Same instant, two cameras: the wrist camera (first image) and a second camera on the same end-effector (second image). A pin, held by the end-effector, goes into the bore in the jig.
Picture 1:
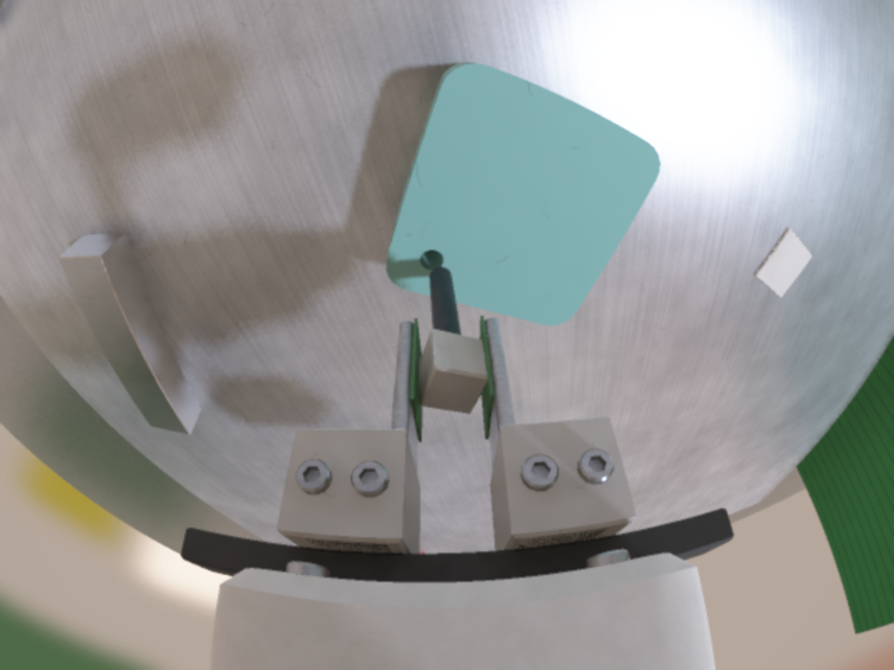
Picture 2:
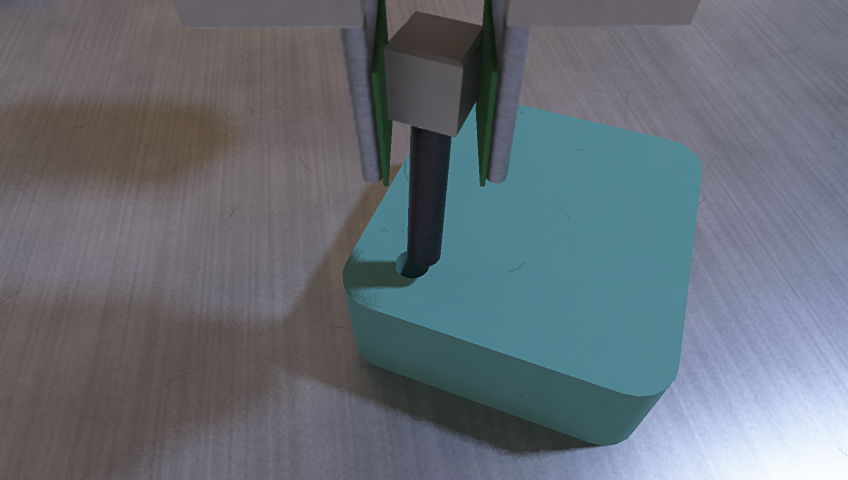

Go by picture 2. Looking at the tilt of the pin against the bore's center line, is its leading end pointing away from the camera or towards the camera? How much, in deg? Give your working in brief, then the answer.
Leading end at (423,253)
30 mm back along its center line: (432,114)
If it were straight, that would be at (423,123)
The difference has a component of 9.1 px away from the camera
At about 4.66 px/mm, that's 9.1 / 4.66 = 2.0 mm
Its rear end leans asin(2.0 / 30) = 4° that way, so its leading end points towards the camera
So: Towards, 4 degrees
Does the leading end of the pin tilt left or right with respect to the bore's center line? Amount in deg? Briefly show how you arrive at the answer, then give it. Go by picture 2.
Leading end at (423,253)
30 mm back along its center line: (432,114)
If it were straight, that would be at (423,123)
The difference has a component of 9.5 px right
At about 7.14 px/mm, that's 9.5 / 7.14 = 1.3 mm
Its rear end leans asin(1.3 / 30) = 2° that way, so its leading end points left
So: Left, 2 degrees
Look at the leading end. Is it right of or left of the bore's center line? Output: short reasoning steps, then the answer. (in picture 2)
Leading end at (423,253), bore at (412,264)
Gap along the axis ≈ 5.8 mm
Pushed straight in, it lands at (423,272)
Its miss has a component of 11.4 px right
Scale that way ≈ 5.3 px/mm
Offset = 11.4 / 5.3 = 2.2 mm
So: Right
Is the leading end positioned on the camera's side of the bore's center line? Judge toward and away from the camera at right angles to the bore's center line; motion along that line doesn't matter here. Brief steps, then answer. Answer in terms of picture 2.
Picture 2: leading end at (423,253), bore at (412,264)
Picture 1: leading end at (440,276), bore at (431,260)
Let g be the gap along the axis, d the offset away from picture 2's camera, and s the offset to the right in picture 2
s ≈ 2.2 mm
In picture 2 it looks 1.8 mm out along the axis: 0.59 g + 0.81 d - 0.01 s = 1.8
In picture 1 it looks 4.4 mm out along the axis: 0.51 g - 0.86 d - 0.08 s = 4.4
Solving: g = 5.7 mm, d = -1.9 mm
So: Yes
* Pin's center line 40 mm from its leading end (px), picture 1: (452,385)
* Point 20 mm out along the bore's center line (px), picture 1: (431,303)
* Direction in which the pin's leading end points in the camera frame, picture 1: [-0.07, -0.61, 0.79]
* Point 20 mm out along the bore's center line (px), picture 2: (410,191)
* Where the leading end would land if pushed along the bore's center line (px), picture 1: (440,265)
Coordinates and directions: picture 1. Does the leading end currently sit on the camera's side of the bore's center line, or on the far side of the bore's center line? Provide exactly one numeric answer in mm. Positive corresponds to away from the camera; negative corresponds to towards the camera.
1.8
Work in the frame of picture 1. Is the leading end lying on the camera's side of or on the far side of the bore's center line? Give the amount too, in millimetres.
Far side, 1.8 mm
